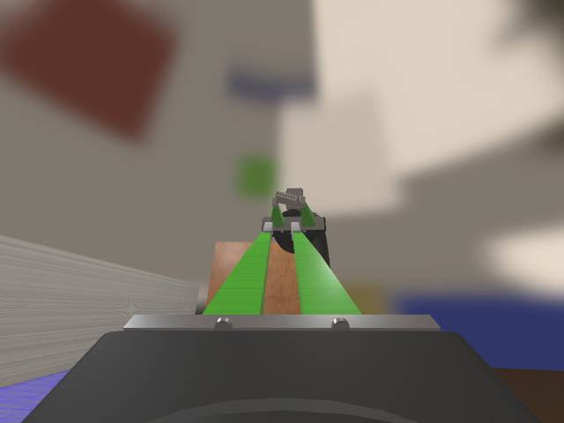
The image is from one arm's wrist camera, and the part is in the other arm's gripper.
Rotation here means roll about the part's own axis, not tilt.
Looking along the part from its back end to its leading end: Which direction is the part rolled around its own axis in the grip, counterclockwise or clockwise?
counterclockwise

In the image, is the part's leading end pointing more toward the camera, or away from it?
toward

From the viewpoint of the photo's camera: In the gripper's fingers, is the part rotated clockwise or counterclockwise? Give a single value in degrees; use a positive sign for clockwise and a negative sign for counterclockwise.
20

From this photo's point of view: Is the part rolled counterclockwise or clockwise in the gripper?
clockwise

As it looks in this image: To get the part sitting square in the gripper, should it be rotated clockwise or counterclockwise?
counterclockwise
